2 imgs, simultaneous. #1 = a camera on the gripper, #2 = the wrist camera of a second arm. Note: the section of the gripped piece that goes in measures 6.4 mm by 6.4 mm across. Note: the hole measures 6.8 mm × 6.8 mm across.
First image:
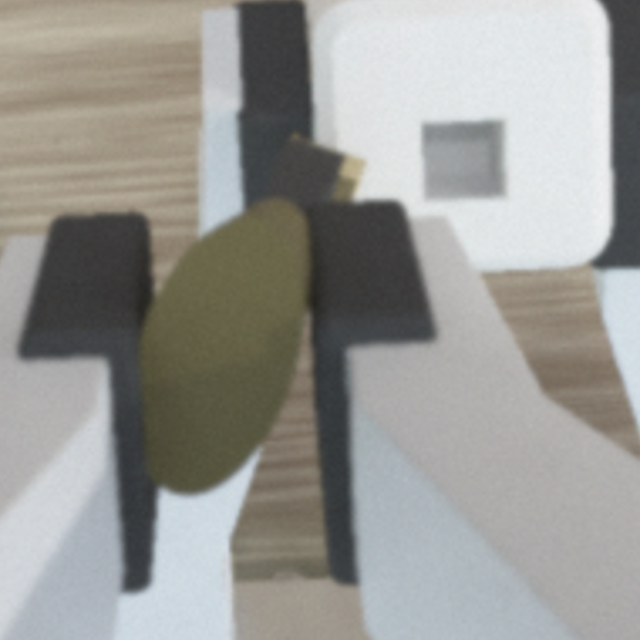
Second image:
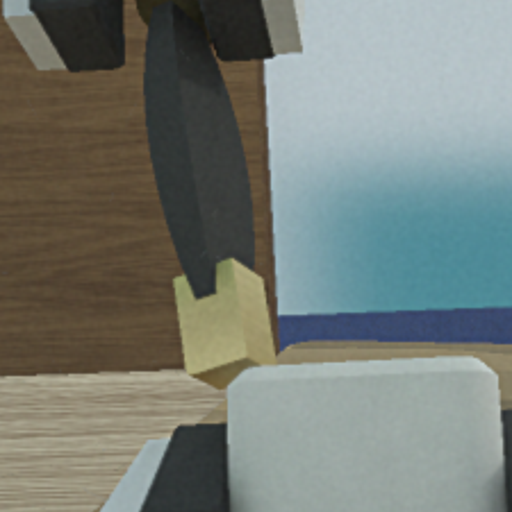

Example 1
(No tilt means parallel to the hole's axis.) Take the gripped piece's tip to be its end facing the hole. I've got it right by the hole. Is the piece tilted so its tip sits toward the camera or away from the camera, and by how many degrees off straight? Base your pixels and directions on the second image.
Tip toward the camera, 9°
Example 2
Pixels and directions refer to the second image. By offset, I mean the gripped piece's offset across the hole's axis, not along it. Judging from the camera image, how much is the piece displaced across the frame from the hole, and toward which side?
12.1 mm toward the left
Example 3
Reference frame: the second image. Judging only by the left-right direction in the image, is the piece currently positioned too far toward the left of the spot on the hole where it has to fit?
Yes
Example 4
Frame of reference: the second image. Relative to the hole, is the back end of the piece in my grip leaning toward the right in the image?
No
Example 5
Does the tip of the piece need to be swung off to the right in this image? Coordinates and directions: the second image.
No.
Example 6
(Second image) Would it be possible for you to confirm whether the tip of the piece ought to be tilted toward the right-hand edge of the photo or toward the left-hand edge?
It ought to be tilted toward the left-hand edge.
